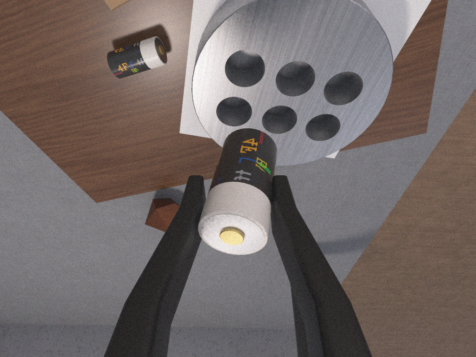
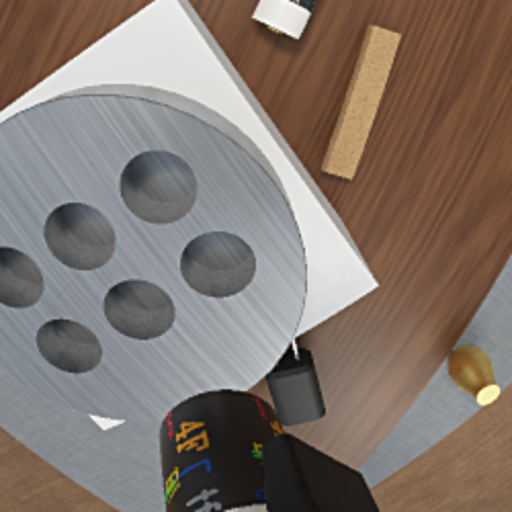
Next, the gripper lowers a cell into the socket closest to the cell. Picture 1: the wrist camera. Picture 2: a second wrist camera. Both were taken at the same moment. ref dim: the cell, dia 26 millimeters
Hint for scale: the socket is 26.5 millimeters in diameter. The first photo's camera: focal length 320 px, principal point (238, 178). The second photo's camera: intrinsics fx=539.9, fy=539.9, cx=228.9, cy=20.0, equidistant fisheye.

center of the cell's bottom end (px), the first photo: (250, 150)
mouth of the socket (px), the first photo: (244, 69)
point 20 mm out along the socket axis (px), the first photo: (245, 85)
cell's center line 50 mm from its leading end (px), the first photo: (232, 235)
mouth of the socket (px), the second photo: (218, 265)
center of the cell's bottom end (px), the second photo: (219, 433)
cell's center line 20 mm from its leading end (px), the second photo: (235, 494)
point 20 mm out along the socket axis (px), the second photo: (216, 292)
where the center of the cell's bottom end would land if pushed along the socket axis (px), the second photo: (223, 273)
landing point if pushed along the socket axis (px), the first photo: (246, 64)

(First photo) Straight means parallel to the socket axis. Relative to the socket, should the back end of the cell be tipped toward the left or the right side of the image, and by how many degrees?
Toward the right side, 9 degrees

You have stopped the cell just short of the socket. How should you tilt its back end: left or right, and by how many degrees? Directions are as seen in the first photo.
Right, 9°

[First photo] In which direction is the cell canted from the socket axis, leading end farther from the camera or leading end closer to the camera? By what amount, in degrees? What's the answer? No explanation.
farther, 5°

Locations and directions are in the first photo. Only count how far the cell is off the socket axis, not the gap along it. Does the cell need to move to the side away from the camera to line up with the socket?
Yes
